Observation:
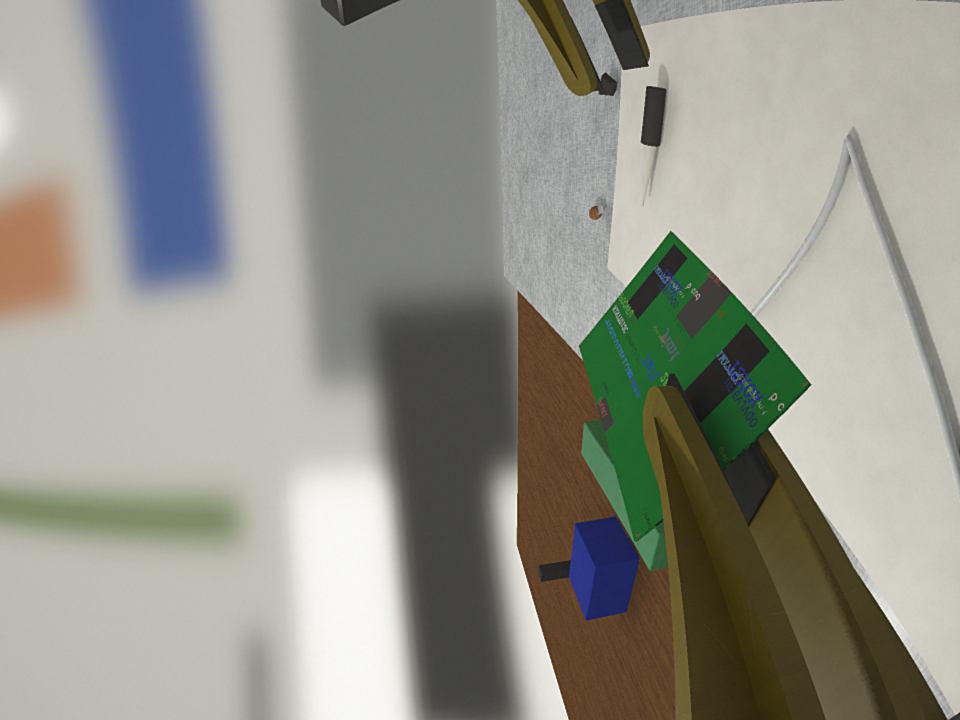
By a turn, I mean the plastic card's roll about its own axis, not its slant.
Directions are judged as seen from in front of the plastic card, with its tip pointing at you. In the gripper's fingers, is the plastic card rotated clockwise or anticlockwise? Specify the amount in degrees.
Anticlockwise, 31°
